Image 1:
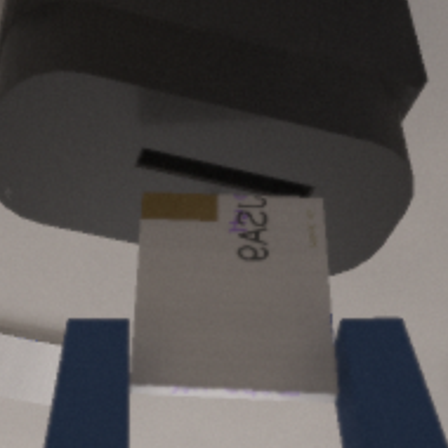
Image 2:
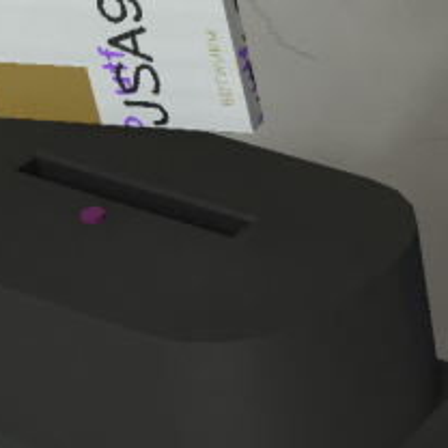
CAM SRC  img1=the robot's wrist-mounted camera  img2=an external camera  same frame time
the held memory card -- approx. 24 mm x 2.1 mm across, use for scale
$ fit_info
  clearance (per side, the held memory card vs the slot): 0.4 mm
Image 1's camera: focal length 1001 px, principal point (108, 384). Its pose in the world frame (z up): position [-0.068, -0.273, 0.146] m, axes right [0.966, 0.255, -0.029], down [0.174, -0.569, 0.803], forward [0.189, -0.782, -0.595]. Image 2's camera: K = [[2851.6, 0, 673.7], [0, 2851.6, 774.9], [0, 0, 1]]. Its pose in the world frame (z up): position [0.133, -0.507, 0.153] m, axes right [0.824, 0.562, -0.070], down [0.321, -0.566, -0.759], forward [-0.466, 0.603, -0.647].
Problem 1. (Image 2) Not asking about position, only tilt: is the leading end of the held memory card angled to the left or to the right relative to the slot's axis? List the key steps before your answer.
Leading end at (128, 120)
10 mm back along its center line: (98, 8)
If it were straight, that would be at (104, 7)
The difference has a component of 5.4 px to the left
At about 12.63 px/mm, that's 5.4 / 12.63 = 0.4 mm
Its tail end leans asin(0.4 / 10) = 2° that way, so its leading end points to the right
So: right
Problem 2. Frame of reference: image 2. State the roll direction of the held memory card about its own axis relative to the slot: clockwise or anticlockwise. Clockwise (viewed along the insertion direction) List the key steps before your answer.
Across its leading end, its midline runs from (1, 112) to (259, 129)
Matched to the slot, that would run from (24, 94) to (237, 148)
So it's rolled about 16° anticlockwise
So: anticlockwise
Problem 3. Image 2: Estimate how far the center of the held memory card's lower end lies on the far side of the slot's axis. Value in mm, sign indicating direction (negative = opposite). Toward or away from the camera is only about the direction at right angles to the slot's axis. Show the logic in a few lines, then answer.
Image 2: leading end at (128, 120), slot at (131, 192)
Image 1: leading end at (231, 199), slot at (225, 176)
Let g be the gap along the axis, d the offset away from image 2's camera, and s the offset to the right in image 2
s ≈ 1.0 mm
In image 2 it looks 5.7 mm out along the axis: 0.89 g + 0.46 d = 5.7
In image 1 it looks 3.1 mm out along the axis: 0.67 g - 0.67 d - 0.32 s = 3.1
Solving: g = 6.0 mm, d = 0.9 mm
So: 0.9
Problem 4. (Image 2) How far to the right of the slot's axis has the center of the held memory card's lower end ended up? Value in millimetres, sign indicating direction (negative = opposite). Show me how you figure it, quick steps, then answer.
Leading end at (128, 120), slot at (131, 192)
Gap along the axis ≈ 6.0 mm
Pushed straight in, it lands at (142, 185)
Its miss has a component of 12.5 px to the right
Scale that way ≈ 12.1 px/mm
Offset = 12.5 / 12.1 = 1.0 mm
So: 1.0
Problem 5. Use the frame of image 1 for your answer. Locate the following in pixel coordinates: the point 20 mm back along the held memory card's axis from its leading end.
(232, 314)
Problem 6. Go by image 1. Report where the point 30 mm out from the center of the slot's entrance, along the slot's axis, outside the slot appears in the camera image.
(235, 344)
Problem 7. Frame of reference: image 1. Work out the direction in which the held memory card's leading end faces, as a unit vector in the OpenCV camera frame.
[0.07, -0.81, 0.58]
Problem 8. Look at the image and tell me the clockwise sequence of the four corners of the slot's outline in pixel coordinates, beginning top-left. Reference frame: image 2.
(13, 166), (36, 152), (253, 218), (231, 234)
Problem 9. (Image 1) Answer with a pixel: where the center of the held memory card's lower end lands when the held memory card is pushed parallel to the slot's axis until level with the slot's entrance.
(229, 169)
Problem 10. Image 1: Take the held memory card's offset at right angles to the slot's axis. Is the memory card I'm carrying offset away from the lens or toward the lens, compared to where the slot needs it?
It's offset toward the lens.
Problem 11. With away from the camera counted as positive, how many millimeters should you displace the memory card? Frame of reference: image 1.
1.2 mm
